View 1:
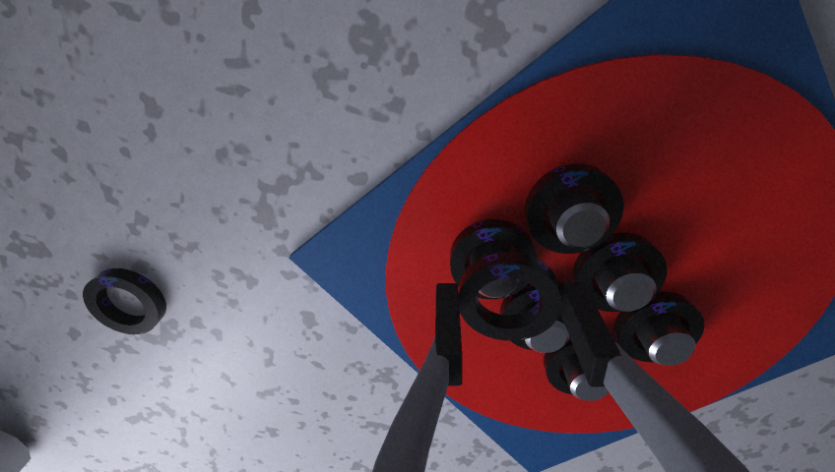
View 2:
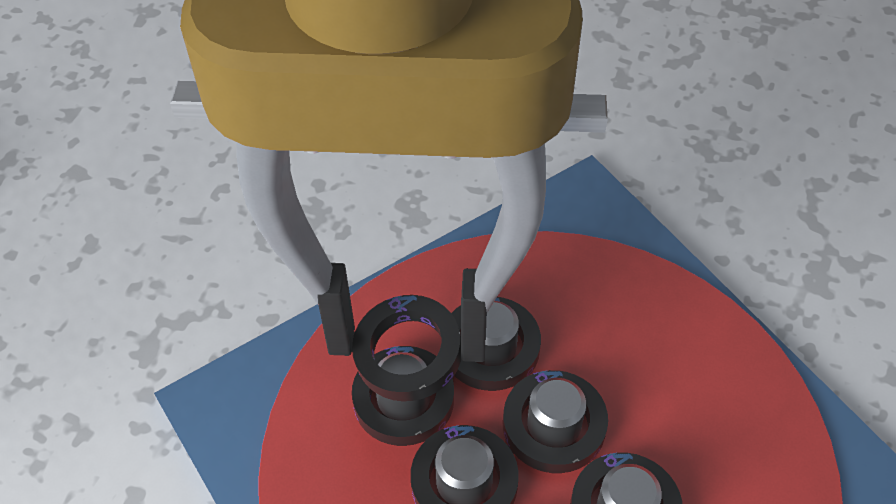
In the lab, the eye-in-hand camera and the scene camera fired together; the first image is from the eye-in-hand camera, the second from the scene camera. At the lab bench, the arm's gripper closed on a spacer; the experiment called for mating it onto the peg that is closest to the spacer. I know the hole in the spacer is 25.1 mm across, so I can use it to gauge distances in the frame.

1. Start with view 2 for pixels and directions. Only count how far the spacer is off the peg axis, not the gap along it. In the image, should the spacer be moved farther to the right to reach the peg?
No

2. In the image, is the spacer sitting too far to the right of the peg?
Yes

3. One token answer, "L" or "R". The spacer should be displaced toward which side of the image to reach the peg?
L

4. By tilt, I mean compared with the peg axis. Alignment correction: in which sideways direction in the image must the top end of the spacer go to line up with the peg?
Right

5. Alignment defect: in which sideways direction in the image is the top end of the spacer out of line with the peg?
Left

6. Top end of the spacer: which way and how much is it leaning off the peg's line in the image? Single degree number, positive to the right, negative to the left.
-7°

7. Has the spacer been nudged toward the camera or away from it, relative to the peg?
Away from it

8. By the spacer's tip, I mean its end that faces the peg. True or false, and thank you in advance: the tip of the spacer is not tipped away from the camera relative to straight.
False

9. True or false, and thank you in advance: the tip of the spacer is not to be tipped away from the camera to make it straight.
True
